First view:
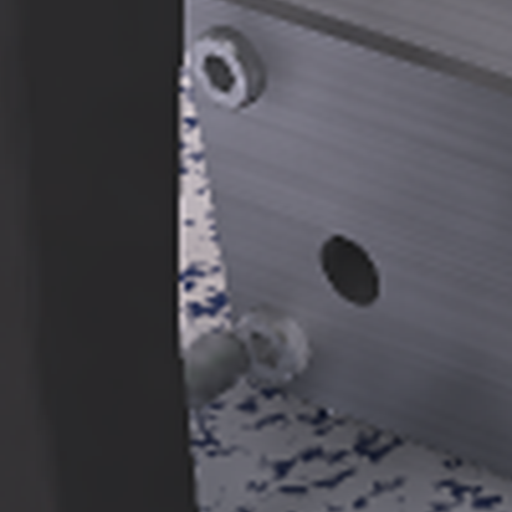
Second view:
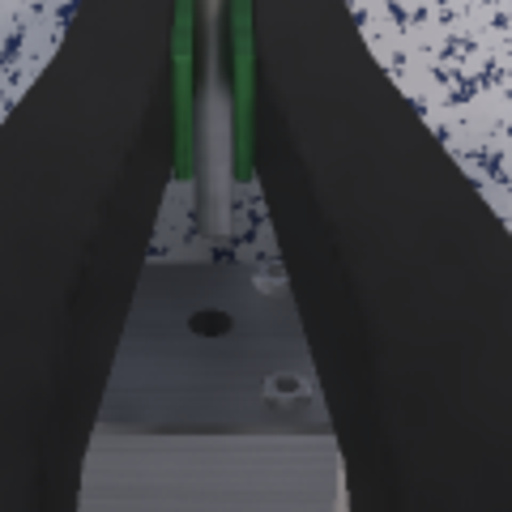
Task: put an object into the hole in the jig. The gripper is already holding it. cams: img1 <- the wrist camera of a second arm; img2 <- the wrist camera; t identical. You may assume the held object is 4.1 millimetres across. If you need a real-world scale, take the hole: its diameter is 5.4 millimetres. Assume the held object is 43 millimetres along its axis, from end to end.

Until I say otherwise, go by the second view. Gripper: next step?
It's lined up and straight, so push it straight in.

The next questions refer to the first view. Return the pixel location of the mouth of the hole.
[350, 271]

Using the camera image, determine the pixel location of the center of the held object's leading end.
[239, 345]

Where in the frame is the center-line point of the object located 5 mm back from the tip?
[190, 378]

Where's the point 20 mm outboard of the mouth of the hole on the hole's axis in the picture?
[159, 401]

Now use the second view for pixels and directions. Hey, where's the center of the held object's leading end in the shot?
[213, 238]

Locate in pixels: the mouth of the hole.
[211, 323]

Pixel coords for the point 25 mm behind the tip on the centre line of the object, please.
[213, 33]

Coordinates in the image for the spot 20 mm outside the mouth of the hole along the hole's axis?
[210, 173]

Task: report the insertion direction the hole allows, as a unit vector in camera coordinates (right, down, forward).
[0.00, 0.92, 0.38]

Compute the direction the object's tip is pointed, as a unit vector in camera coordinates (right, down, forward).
[0.00, 0.92, 0.38]

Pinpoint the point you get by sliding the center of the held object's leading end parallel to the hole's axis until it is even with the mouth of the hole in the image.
[213, 322]

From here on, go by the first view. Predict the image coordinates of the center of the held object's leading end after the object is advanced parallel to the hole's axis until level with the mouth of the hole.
[347, 272]
